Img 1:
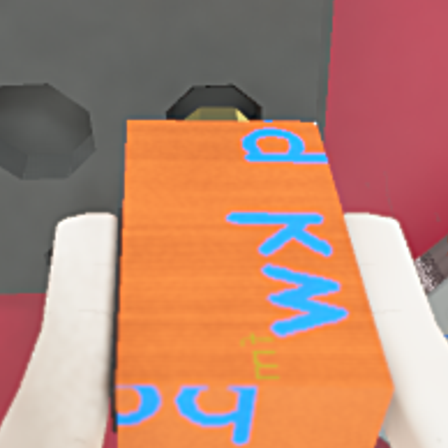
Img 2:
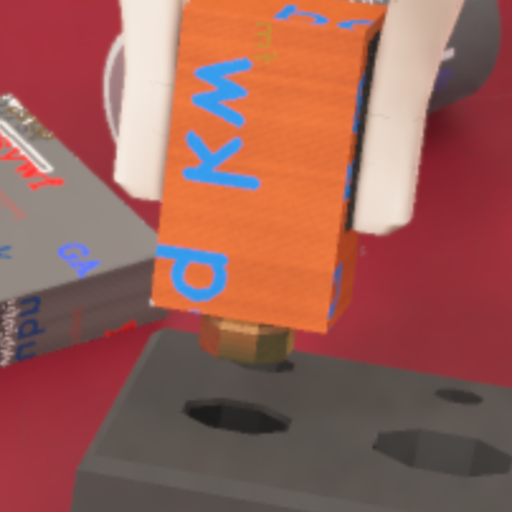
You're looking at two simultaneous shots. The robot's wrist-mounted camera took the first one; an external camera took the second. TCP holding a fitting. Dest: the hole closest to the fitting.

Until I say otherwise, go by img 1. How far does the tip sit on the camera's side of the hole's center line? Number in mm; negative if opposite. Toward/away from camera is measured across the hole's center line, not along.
5
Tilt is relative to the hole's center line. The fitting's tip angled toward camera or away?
away
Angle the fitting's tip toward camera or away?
toward
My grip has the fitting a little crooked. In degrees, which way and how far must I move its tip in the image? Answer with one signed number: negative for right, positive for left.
-2°
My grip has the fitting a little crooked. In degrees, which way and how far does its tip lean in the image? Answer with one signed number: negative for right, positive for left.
2°
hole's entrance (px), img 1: (214, 125)
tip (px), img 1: (214, 142)
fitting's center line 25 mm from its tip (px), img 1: (227, 260)
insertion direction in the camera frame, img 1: [0.04, -0.66, 0.75]
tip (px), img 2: (245, 350)
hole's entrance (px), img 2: (236, 416)
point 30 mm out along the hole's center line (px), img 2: (270, 216)
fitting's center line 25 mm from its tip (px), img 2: (266, 181)
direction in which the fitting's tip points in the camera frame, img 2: [-0.06, 0.91, 0.41]
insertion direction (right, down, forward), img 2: [-0.11, 0.91, 0.39]
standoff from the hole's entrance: 12 mm
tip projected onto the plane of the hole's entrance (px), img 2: (232, 426)
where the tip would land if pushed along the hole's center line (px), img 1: (212, 98)
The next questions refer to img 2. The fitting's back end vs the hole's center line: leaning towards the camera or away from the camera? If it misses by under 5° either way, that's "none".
none
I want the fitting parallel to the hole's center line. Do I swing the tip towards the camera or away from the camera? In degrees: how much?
1° towards
